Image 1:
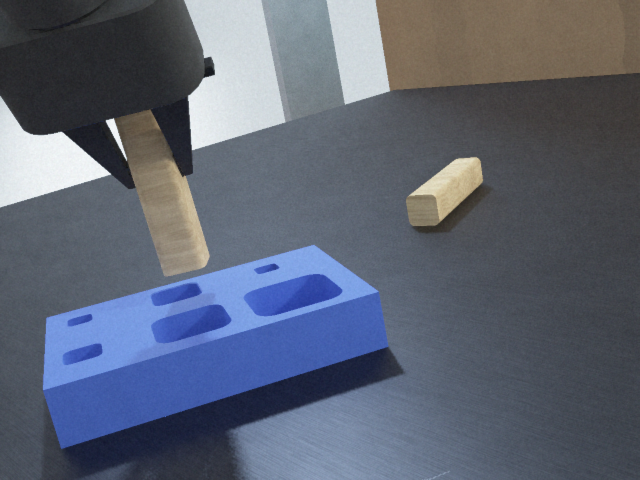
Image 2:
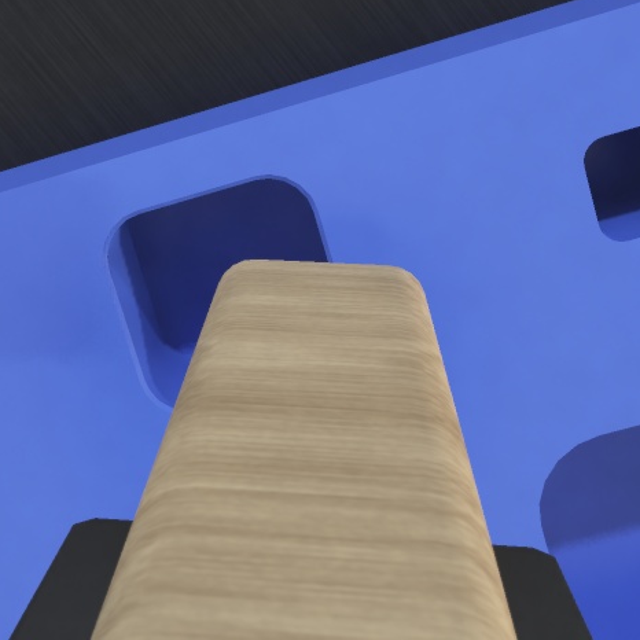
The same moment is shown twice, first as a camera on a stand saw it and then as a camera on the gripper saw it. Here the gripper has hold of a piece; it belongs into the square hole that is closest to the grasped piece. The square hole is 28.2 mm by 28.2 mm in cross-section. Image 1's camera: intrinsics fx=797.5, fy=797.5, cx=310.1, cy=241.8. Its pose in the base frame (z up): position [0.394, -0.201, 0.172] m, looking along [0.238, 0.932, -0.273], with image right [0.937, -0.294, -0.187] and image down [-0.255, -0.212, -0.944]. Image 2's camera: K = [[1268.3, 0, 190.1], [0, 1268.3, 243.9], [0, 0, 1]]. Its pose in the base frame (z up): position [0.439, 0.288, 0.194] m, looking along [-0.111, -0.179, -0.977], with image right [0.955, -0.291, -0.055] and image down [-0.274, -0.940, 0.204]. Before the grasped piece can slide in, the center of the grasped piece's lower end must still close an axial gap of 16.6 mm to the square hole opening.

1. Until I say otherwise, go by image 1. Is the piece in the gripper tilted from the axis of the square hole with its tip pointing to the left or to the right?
right
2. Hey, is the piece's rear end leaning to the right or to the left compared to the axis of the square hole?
left
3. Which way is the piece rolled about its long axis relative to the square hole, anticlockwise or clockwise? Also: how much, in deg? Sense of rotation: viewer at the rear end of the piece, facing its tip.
18° clockwise
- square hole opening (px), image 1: (175, 293)
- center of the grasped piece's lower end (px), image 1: (187, 265)
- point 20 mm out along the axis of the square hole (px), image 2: (223, 340)
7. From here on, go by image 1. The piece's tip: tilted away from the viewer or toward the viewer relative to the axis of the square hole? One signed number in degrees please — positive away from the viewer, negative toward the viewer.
0
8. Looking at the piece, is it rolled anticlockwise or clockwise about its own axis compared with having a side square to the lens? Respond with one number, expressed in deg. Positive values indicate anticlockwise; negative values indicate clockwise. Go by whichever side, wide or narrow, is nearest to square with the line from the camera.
-14
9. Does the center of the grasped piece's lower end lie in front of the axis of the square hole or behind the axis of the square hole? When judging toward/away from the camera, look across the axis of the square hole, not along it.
in front
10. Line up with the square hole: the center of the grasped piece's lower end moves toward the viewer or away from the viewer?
away
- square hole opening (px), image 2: (227, 298)
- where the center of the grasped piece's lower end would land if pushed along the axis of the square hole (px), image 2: (312, 325)
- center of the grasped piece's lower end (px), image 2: (317, 362)
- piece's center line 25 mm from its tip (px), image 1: (174, 224)
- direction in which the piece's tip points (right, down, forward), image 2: [0.11, -0.22, 0.97]
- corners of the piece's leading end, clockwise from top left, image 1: (170, 263), (210, 253), (205, 267), (162, 277)
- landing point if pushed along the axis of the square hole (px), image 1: (193, 292)
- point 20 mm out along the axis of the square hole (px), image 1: (167, 261)
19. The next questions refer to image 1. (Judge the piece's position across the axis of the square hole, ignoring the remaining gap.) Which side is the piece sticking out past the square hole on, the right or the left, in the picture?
right
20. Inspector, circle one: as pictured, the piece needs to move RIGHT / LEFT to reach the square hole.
Left
